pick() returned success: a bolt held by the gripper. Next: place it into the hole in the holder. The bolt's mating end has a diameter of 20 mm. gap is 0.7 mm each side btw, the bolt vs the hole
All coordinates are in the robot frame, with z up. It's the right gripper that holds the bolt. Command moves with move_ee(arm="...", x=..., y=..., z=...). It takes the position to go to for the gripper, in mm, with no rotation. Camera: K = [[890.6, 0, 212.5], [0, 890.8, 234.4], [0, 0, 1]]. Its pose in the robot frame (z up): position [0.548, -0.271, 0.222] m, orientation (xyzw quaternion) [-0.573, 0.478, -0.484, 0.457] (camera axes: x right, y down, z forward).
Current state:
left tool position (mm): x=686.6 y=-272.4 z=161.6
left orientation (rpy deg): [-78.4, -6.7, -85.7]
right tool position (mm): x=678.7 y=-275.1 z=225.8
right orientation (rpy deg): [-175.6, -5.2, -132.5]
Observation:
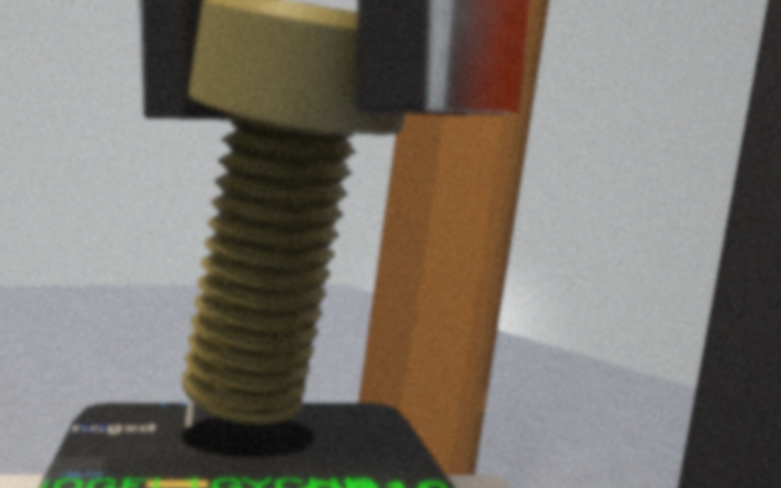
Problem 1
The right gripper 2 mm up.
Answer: move_ee(arm="right", x=678.7, y=-275.1, z=227.8)
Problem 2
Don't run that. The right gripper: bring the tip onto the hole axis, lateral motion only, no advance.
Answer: move_ee(arm="right", x=679.3, y=-276.1, z=225.9)
